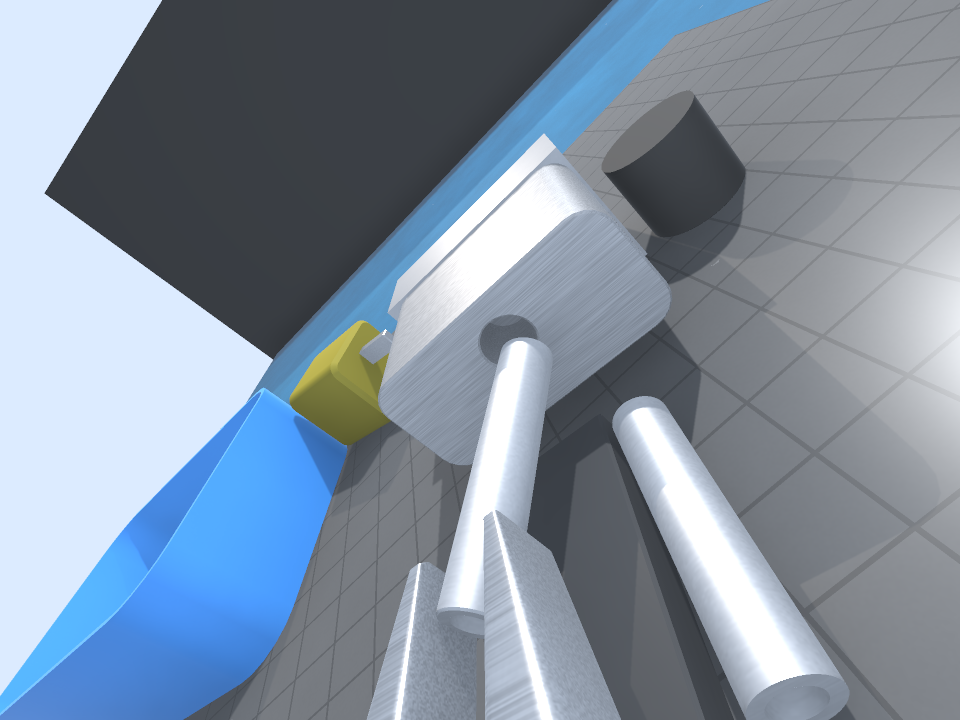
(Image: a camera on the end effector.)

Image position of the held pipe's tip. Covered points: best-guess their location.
[526, 356]
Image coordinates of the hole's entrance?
[508, 342]
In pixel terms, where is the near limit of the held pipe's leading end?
[522, 337]
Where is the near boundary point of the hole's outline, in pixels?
[504, 316]
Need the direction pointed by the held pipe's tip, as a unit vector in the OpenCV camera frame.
[0.20, -0.71, 0.68]
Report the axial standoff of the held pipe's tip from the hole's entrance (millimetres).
5
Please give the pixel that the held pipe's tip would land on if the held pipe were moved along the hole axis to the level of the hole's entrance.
[524, 345]
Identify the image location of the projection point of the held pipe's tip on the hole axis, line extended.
[510, 353]
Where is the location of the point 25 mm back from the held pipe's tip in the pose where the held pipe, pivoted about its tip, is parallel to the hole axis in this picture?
[539, 424]
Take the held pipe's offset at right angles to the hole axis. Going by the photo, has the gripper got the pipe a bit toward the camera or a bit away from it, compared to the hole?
A bit away from the camera, 1 mm.
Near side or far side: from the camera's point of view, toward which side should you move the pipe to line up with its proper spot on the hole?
Near side
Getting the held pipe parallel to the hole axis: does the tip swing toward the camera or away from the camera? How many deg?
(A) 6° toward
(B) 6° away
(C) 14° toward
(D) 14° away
D
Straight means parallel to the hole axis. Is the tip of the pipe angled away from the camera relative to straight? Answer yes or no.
no
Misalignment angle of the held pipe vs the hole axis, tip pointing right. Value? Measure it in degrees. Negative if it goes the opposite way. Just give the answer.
15
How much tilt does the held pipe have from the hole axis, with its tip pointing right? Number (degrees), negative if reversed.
15
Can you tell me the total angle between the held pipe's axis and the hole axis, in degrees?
20
